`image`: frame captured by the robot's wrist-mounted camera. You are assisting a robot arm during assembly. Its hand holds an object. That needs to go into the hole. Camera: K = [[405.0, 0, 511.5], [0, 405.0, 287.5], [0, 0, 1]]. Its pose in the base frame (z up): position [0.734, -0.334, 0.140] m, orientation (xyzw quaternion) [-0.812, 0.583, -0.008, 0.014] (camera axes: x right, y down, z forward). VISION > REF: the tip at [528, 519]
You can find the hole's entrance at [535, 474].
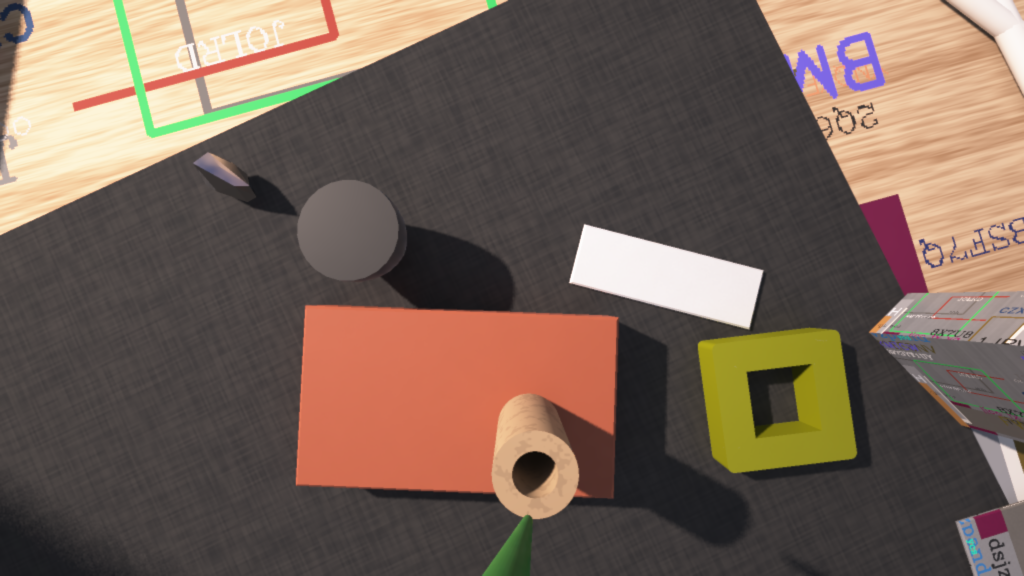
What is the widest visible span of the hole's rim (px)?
47

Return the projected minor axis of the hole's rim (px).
46

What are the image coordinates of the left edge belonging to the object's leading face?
[523, 519]

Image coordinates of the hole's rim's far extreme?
[537, 498]

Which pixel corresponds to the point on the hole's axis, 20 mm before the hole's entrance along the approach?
[541, 527]

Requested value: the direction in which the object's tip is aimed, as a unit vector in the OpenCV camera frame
[0.21, 0.06, 0.98]

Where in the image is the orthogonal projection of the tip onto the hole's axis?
[540, 519]

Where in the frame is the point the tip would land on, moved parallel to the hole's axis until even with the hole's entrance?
[525, 474]

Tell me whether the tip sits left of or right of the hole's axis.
left

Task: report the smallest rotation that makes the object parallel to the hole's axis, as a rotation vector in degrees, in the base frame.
[12, 2, 0]

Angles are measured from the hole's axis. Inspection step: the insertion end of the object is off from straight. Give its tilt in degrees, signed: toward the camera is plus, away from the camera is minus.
-3°

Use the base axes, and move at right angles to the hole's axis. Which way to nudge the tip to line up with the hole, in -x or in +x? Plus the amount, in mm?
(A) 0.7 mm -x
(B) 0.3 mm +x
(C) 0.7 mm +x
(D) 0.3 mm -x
C

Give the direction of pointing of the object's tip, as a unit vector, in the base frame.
[0.03, -0.20, -0.98]

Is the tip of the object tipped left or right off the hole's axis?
right

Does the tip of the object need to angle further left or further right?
Further left
